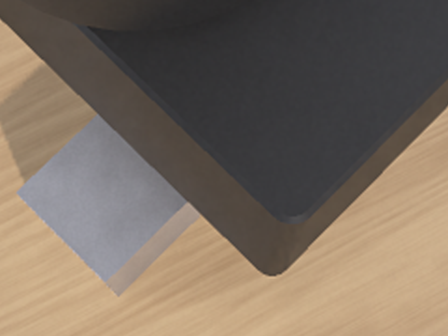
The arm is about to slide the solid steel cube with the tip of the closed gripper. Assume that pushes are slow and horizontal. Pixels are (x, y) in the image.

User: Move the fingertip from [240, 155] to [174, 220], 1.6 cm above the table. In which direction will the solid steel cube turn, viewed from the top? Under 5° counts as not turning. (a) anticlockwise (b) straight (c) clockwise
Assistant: c
